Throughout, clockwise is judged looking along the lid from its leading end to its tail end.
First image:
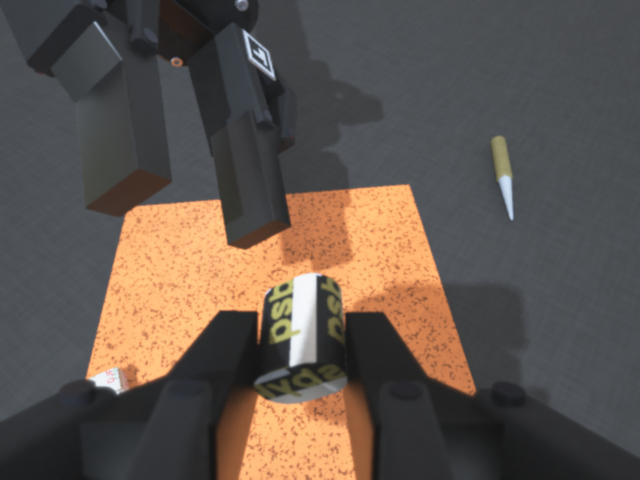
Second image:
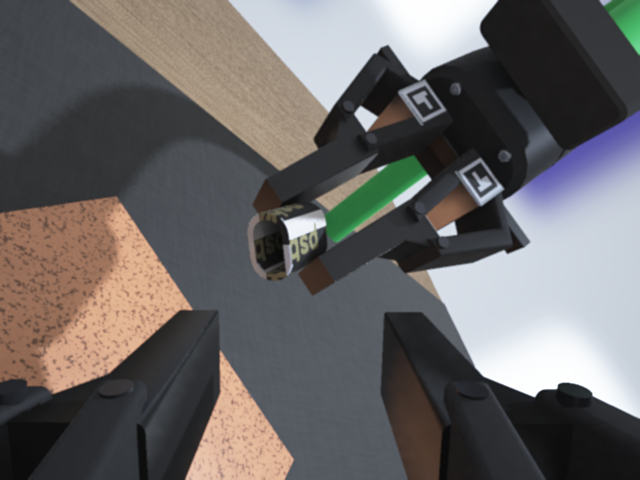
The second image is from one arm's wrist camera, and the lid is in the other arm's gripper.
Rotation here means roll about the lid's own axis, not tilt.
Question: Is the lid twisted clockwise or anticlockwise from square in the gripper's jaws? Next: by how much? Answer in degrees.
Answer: Clockwise, 32°
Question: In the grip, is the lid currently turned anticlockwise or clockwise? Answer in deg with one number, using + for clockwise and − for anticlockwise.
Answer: 32
